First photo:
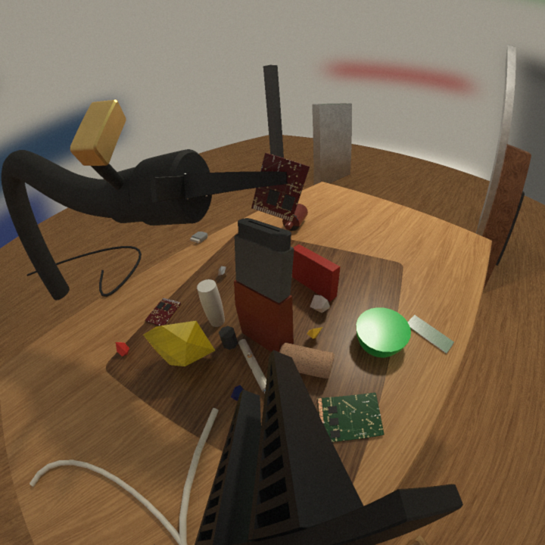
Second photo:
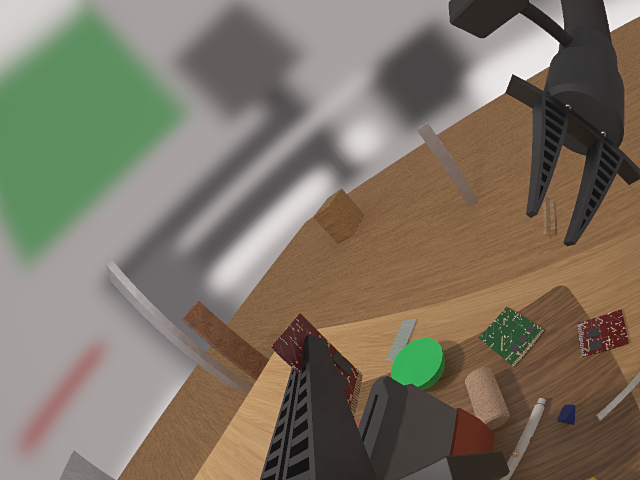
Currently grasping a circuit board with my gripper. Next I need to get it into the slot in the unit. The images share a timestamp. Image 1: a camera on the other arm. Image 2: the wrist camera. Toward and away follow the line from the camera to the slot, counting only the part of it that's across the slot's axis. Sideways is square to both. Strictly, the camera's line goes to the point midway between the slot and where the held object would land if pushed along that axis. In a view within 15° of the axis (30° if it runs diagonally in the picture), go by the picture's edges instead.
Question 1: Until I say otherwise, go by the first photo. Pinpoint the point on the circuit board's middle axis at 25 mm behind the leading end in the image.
(278, 189)
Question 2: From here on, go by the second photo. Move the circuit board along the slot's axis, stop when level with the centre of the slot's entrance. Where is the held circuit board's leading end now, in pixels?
(377, 405)
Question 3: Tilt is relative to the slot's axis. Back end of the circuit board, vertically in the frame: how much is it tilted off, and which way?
12°, up
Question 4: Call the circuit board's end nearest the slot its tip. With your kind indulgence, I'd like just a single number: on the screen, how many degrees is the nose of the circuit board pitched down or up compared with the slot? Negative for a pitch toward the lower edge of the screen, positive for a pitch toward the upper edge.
-12°
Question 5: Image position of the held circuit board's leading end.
(358, 395)
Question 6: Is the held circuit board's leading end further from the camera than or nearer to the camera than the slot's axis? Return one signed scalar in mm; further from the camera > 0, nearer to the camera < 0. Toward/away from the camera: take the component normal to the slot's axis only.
1.4
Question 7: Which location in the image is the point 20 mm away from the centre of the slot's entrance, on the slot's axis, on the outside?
(339, 412)
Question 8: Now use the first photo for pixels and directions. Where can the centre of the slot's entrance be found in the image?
(263, 225)
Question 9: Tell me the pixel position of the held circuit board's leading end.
(271, 214)
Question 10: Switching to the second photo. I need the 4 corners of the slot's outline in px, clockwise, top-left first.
(375, 394), (378, 394), (357, 458), (354, 457)
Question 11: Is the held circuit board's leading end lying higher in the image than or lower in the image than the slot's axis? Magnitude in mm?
Higher, 12.5 mm
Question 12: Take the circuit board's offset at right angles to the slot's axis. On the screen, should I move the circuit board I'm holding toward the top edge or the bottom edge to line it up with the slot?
bottom
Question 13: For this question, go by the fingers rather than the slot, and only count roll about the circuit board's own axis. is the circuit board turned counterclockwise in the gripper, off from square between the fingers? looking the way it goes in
yes
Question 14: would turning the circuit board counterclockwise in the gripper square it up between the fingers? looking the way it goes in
no
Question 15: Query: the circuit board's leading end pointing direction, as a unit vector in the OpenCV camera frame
[0.69, 0.72, -0.09]
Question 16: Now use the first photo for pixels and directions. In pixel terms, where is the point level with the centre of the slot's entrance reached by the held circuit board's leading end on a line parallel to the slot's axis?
(270, 229)
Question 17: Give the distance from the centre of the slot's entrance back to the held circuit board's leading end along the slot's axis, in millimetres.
14.8 mm
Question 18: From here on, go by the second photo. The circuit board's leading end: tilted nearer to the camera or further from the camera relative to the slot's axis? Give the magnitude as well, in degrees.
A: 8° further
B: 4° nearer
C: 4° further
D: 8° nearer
D
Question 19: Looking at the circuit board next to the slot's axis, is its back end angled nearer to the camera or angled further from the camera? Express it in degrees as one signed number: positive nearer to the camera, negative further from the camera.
-8
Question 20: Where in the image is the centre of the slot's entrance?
(367, 425)
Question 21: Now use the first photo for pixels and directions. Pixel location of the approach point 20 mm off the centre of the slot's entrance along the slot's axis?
(263, 205)
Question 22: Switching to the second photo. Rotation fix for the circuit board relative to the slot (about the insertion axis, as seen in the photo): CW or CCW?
CW
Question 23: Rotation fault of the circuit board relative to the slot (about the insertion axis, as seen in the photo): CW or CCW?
CCW
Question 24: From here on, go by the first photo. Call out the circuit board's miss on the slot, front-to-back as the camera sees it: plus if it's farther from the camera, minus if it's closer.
-10.2 mm
